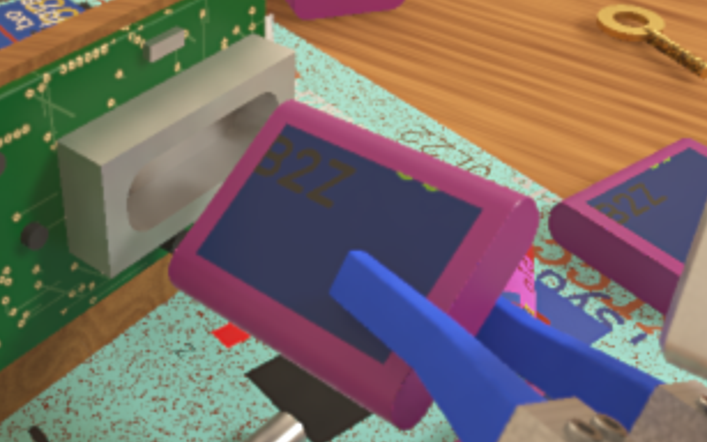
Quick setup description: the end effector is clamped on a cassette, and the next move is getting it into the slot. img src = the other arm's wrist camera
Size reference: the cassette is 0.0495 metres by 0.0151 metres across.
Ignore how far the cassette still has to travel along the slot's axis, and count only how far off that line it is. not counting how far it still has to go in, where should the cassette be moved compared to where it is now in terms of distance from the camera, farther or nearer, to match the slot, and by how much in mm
farther, 8 mm

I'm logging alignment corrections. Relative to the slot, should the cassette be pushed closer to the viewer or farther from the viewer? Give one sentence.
It should be pushed farther from the viewer.

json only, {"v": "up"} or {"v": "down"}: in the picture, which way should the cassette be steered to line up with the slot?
{"v": "up"}

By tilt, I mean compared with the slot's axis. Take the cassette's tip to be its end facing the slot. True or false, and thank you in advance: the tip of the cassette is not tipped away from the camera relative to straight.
False

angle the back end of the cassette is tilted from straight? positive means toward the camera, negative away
+7°

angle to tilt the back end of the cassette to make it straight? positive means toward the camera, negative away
-7°

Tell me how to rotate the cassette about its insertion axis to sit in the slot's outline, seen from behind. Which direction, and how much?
Clockwise, 33 degrees

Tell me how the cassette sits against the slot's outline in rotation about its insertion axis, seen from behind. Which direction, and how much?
Counterclockwise, 33 degrees

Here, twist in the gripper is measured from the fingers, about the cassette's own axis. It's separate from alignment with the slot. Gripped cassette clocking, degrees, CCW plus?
-27°

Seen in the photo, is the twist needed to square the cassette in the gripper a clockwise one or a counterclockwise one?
It's a counterclockwise twist.

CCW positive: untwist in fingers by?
+27°
